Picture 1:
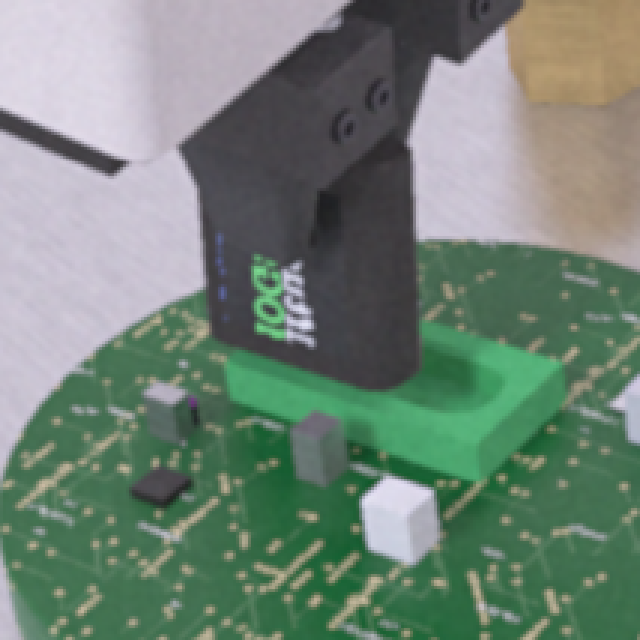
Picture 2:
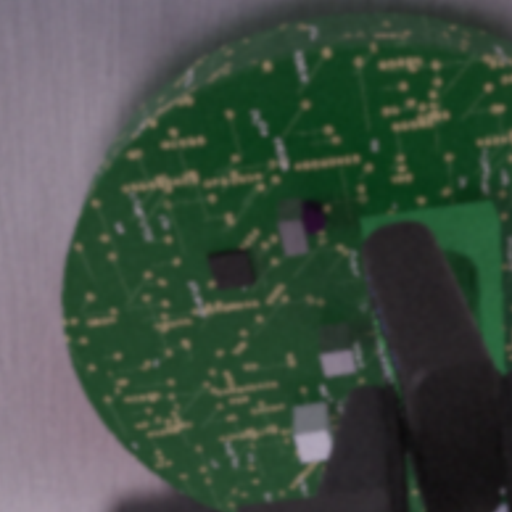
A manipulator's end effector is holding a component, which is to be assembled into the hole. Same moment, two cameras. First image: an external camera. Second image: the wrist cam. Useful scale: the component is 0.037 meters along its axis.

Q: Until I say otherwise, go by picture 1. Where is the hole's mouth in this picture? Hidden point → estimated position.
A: (392, 361)
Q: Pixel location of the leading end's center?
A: (314, 351)
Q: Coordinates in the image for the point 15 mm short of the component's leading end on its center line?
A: (308, 264)
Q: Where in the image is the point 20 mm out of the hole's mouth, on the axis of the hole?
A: (378, 251)
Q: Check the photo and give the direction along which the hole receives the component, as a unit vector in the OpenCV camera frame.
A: [0.08, 0.85, 0.52]
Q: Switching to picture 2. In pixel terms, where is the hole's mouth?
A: (443, 338)
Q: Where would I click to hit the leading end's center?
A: (406, 309)
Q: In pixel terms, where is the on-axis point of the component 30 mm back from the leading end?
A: (448, 421)
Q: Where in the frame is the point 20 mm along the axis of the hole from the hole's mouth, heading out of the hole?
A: (460, 409)
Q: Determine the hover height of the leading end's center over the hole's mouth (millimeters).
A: 2.7 mm
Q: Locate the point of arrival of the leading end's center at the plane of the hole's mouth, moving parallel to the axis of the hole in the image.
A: (405, 300)
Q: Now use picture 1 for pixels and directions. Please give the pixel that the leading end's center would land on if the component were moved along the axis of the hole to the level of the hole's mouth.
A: (316, 365)
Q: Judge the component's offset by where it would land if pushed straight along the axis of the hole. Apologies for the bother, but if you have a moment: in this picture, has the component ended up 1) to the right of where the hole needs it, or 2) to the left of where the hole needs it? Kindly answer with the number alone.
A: 2
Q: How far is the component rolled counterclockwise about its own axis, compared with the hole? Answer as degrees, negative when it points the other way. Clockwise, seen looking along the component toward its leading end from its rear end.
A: 0
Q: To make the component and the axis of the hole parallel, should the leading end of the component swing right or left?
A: Right
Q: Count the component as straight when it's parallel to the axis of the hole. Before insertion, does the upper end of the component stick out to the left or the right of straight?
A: right
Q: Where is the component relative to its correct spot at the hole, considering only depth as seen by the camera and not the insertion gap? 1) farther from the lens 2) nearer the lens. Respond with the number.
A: 1
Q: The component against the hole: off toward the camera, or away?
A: away
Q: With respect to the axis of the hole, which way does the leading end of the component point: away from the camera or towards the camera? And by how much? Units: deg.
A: Towards, 4 degrees
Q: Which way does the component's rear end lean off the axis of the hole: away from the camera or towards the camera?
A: Away
